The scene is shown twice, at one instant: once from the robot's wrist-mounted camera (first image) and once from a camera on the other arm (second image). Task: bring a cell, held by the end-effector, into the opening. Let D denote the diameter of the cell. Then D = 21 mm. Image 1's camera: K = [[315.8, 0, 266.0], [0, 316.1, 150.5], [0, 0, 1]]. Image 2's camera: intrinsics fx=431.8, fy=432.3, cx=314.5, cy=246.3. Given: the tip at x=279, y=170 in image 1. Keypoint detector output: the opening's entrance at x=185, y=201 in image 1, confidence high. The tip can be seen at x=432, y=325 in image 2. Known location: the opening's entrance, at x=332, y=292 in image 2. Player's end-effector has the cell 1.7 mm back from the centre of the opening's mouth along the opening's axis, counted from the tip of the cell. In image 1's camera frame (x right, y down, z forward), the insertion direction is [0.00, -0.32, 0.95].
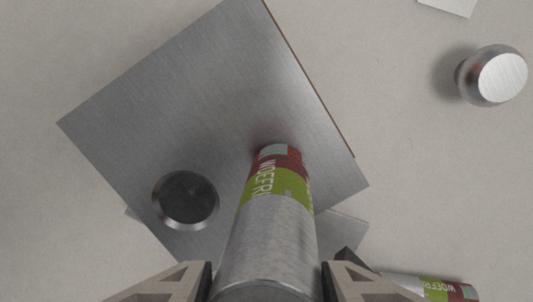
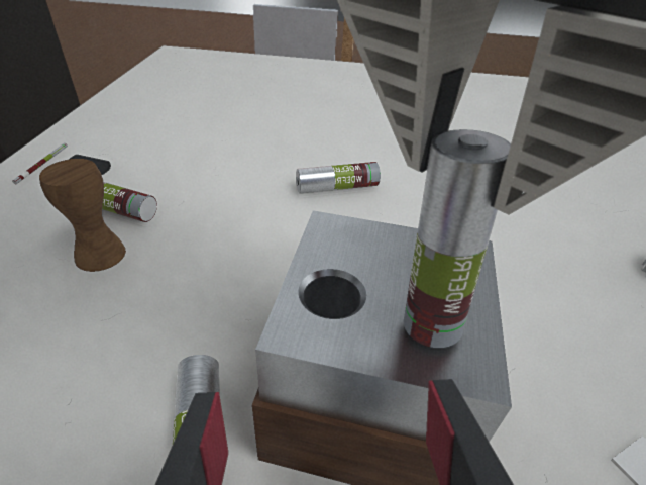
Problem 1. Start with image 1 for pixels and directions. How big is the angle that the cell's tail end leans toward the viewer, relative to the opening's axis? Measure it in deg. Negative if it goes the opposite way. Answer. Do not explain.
-1
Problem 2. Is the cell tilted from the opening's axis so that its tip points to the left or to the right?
right
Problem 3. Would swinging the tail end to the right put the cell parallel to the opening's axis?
yes
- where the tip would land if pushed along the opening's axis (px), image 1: x=279, y=168
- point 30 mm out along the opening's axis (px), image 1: x=161, y=249
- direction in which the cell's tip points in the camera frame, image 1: [0.08, -0.32, 0.94]
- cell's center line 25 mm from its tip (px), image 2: x=444, y=273
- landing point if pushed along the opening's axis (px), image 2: x=431, y=328
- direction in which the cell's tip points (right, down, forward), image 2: [0.02, 0.79, 0.61]
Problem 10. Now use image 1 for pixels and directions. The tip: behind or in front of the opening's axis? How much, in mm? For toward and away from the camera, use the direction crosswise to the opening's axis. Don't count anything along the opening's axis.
23 mm in front
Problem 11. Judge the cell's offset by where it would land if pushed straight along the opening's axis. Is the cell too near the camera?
Yes
